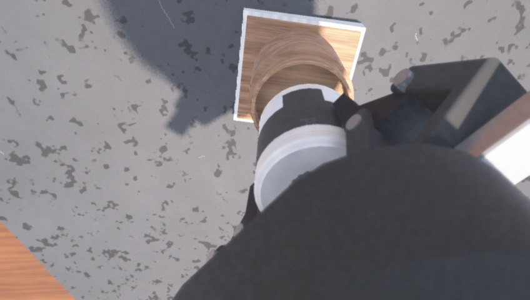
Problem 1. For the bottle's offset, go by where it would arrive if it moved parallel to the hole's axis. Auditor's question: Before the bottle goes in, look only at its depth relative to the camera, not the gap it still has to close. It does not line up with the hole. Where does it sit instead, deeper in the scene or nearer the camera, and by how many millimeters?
Deeper in the scene, 2 mm
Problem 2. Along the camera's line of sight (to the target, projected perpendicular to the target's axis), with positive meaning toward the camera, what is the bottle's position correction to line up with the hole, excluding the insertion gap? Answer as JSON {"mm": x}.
{"mm": 2}
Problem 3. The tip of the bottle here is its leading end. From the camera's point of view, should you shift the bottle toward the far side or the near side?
The near side
